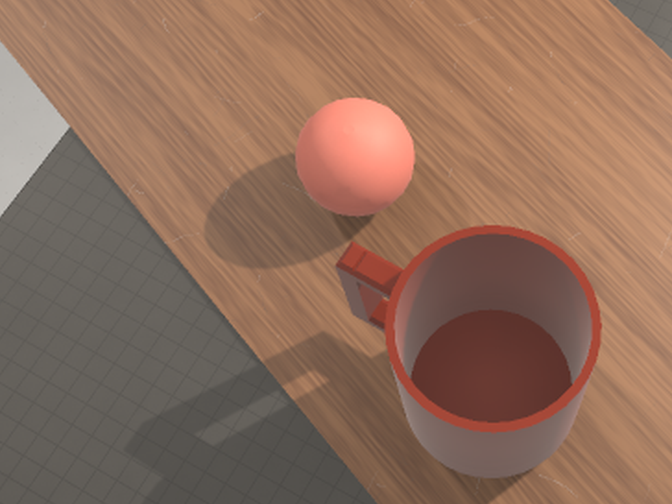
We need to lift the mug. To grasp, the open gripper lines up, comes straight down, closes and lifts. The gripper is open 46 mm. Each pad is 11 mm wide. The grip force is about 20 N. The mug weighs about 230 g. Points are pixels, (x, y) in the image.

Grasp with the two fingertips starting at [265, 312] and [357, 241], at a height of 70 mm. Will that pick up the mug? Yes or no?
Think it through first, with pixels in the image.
Way in: clear.
The fingers overlap it by 12 mm from their tips.
They meet a corner or a slope.
That's too steep for friction to hold.
Answer: No
